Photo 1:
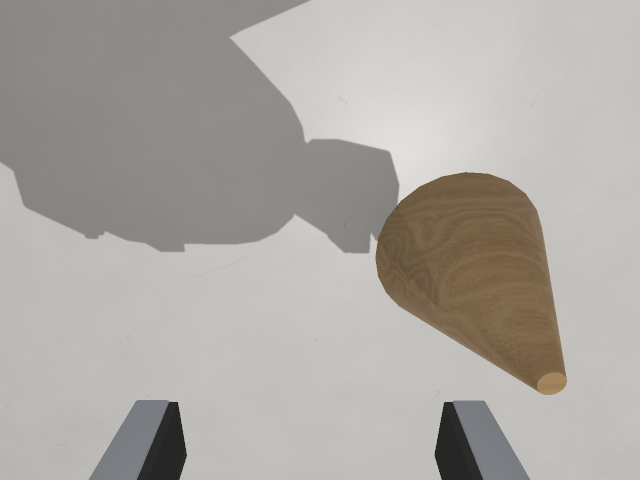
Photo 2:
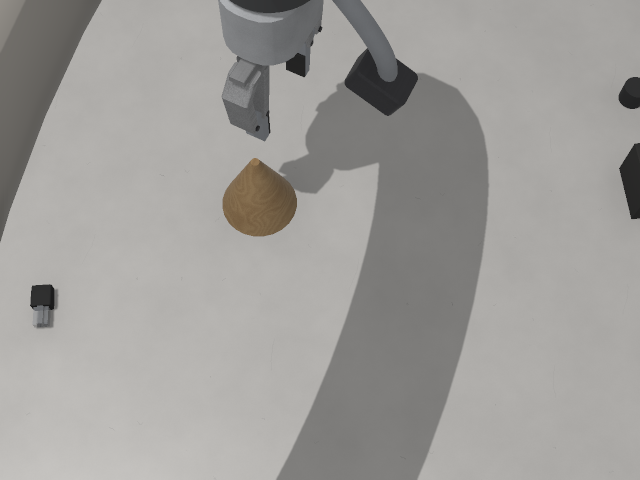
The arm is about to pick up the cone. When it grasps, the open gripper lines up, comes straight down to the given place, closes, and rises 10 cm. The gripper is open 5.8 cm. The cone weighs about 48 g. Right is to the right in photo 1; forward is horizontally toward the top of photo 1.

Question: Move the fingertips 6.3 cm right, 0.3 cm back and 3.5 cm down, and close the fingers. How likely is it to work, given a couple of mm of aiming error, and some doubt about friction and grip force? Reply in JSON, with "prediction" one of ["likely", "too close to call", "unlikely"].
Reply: {"prediction": "too close to call"}
